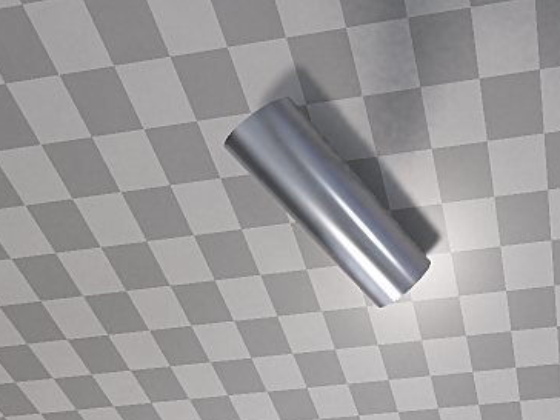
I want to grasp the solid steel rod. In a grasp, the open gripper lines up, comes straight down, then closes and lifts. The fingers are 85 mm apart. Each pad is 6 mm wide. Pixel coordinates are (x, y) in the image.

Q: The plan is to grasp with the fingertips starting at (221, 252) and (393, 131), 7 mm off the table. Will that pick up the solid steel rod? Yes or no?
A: Yes
